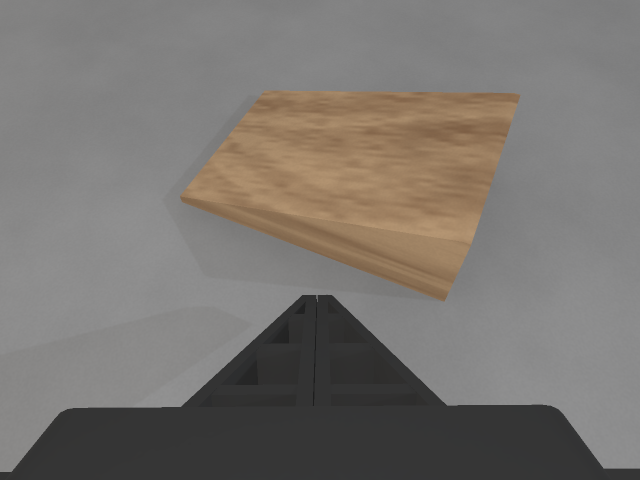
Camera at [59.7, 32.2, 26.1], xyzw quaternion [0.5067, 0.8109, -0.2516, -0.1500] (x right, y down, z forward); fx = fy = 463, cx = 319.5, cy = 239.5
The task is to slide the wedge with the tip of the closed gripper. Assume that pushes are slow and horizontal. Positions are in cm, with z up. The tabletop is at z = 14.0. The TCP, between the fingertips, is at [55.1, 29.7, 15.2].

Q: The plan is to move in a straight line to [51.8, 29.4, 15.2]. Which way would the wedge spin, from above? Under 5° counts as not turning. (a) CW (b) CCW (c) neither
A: c

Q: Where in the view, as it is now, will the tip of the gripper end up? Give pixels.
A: [358, 211]

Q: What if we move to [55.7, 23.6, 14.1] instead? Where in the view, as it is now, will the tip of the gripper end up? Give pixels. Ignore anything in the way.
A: [130, 259]

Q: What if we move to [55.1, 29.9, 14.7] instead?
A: [324, 318]

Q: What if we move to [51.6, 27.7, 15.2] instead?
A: [309, 187]
